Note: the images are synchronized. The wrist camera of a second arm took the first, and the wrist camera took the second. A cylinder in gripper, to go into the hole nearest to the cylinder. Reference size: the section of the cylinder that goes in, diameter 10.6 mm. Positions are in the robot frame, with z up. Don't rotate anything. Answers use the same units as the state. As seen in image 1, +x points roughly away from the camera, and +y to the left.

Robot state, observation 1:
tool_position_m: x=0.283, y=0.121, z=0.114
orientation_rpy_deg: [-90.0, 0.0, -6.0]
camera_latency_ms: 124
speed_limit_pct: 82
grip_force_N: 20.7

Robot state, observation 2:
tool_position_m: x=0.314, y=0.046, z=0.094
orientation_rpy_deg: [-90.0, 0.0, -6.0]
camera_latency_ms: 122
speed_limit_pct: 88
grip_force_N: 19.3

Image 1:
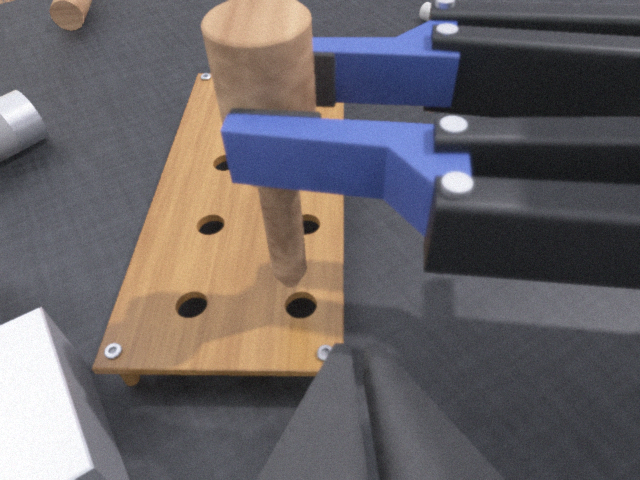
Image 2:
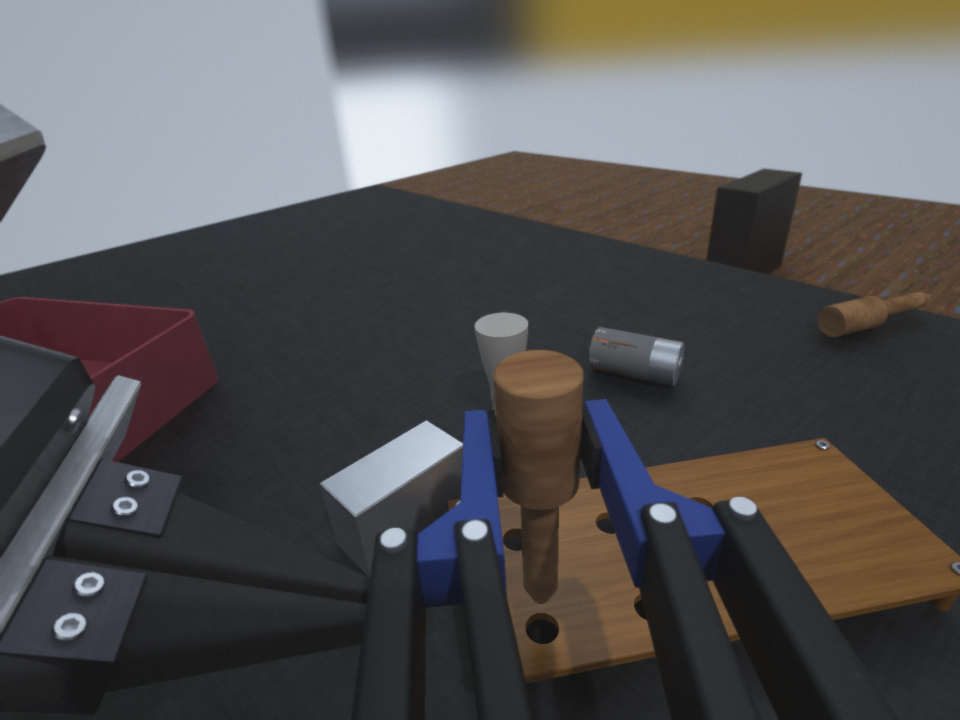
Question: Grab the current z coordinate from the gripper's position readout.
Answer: 0.094
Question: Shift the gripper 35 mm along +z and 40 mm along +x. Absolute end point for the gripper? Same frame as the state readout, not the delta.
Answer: x=0.354, y=0.046, z=0.129
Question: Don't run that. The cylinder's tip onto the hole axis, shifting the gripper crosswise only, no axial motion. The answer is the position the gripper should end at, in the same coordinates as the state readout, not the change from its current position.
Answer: x=0.314, y=0.044, z=0.094
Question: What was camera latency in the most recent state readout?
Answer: 122 ms
